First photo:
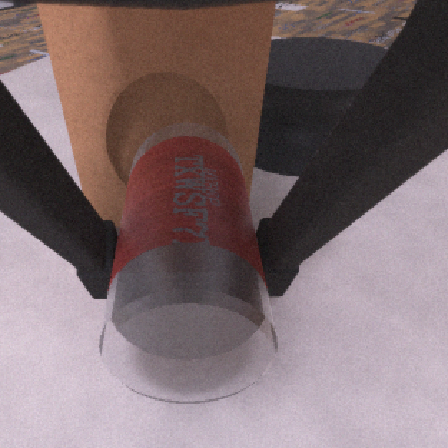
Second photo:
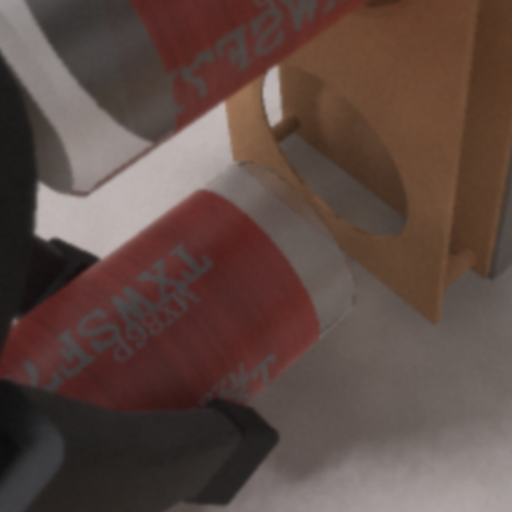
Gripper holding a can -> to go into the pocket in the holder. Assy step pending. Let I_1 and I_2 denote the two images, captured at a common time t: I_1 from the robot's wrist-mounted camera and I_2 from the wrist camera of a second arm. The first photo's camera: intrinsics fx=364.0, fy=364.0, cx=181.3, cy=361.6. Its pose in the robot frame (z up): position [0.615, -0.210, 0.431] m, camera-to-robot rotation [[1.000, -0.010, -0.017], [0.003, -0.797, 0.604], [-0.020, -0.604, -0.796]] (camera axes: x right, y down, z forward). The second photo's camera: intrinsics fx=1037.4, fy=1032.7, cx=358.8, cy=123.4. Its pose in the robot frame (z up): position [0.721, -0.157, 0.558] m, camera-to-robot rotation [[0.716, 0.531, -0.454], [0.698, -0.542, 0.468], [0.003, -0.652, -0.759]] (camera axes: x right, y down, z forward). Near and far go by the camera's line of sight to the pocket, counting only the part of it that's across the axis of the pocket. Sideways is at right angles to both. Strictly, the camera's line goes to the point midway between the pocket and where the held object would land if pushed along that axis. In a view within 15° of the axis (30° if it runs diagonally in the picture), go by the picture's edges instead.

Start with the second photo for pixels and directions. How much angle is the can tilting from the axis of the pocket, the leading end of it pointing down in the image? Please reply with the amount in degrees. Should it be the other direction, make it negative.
0.0

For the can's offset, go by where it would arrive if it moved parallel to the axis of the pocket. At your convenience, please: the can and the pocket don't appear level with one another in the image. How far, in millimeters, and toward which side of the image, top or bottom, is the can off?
Toward the bottom, 9 mm

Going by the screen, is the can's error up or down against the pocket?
The error is down on the screen.
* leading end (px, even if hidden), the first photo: (186, 183)
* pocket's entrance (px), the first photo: (167, 148)
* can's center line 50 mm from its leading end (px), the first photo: (187, 264)
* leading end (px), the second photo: (294, 233)
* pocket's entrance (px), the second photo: (327, 156)
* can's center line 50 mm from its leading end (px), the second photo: (119, 375)
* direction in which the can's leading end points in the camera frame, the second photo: [0.70, -0.54, 0.47]
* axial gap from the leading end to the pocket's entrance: 18 mm
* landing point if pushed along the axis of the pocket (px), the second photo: (351, 188)
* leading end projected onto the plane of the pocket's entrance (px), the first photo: (186, 161)
